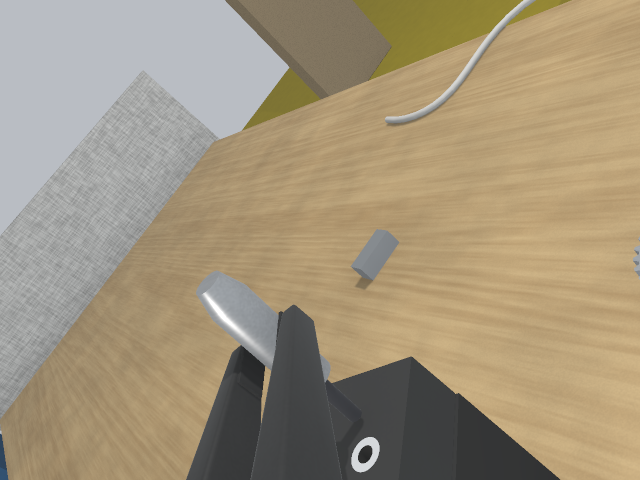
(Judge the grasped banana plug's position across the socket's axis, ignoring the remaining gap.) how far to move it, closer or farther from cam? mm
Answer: closer, 8.5 mm
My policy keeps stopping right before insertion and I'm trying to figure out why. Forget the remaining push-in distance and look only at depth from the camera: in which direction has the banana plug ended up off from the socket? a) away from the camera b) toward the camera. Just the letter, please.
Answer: a
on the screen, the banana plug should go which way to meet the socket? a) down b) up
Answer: a
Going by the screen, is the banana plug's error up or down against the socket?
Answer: The error is up on the screen.
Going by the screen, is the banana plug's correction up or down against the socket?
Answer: The correction is down on the screen.
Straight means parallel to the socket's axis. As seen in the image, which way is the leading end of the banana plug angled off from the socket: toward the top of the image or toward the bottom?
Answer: bottom
